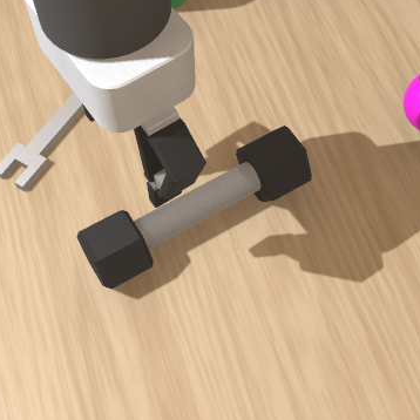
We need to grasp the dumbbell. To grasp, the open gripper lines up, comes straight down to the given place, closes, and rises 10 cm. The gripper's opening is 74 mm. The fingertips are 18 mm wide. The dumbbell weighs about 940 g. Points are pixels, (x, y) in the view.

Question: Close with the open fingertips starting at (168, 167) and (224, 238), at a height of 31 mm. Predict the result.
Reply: It slips out of the fingers as they lift.
